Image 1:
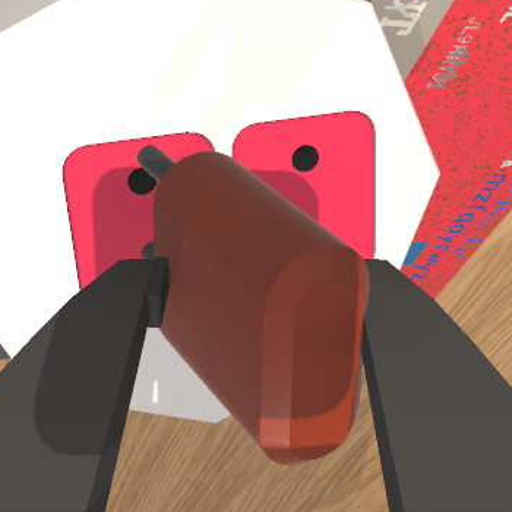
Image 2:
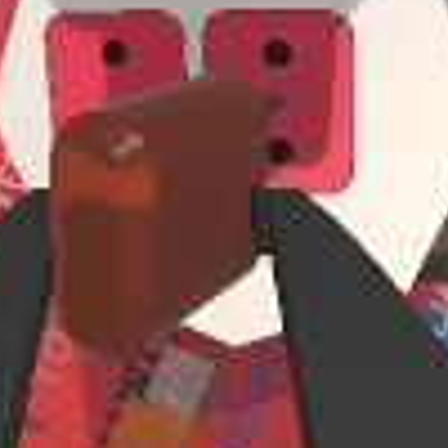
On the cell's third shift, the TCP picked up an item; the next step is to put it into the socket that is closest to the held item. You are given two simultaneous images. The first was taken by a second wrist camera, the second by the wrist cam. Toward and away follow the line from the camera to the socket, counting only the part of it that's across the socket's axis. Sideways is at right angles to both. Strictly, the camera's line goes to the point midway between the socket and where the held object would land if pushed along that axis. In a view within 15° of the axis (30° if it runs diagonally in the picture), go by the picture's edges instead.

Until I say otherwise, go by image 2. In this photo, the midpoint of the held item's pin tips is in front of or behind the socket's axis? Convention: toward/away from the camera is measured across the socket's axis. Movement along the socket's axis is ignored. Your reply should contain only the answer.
Behind
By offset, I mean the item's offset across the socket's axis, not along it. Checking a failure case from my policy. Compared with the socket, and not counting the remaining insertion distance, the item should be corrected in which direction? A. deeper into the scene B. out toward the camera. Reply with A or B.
B
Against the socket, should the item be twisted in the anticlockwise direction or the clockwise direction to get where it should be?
anticlockwise
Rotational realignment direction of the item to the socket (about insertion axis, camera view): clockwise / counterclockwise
counterclockwise
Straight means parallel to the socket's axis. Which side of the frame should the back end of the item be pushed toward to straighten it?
Right
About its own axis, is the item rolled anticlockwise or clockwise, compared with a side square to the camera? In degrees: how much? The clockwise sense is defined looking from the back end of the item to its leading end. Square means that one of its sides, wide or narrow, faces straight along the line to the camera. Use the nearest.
33 degrees clockwise
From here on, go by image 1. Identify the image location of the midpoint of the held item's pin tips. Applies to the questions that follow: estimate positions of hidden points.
[149, 204]
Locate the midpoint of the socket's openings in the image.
[147, 227]
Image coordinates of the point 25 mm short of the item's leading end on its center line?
[210, 262]
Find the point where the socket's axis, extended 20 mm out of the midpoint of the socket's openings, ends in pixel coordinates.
[164, 272]
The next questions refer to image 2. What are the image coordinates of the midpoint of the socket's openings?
[278, 103]
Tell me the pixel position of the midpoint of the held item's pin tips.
[272, 152]
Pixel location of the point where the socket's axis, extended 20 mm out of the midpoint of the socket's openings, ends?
[259, 132]
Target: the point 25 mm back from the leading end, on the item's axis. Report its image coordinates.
[209, 184]
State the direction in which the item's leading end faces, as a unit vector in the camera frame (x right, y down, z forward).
[0.49, -0.27, 0.83]
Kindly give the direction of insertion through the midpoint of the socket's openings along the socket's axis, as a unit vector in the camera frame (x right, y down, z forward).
[0.25, -0.35, 0.90]
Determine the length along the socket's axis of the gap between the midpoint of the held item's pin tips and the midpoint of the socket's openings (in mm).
7
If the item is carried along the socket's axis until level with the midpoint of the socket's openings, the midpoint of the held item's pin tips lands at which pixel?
[278, 141]
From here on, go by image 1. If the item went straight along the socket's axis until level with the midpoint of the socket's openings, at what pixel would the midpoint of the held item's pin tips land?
[143, 190]
